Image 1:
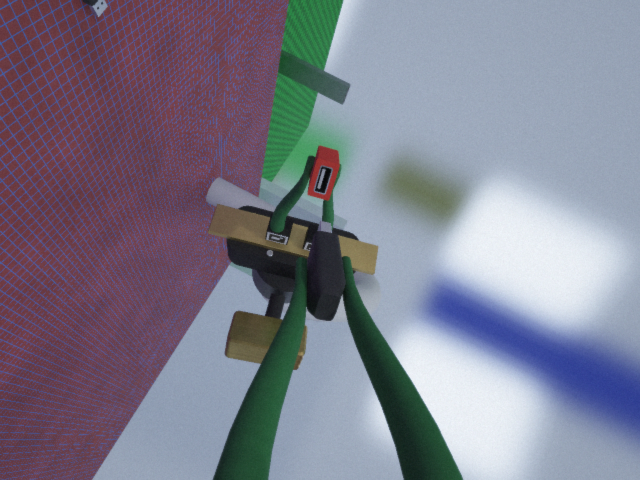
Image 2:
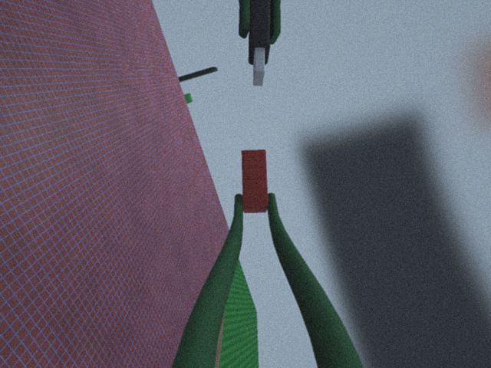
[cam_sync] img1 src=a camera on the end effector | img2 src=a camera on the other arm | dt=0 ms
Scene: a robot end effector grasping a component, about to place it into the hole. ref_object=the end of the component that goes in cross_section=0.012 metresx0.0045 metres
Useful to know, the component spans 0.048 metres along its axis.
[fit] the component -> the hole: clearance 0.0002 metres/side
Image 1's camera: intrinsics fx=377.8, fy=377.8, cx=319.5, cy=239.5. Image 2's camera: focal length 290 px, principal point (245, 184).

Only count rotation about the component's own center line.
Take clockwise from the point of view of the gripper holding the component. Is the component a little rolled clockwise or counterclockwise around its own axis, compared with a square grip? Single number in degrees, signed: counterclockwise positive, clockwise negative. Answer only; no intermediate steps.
-14

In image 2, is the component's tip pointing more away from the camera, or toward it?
toward

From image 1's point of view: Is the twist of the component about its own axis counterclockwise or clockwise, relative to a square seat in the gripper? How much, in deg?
14 deg clockwise

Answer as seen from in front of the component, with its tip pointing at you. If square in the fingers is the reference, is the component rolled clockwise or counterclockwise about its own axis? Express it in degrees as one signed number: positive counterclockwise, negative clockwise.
14

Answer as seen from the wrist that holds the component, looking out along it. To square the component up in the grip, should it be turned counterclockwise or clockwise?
counterclockwise
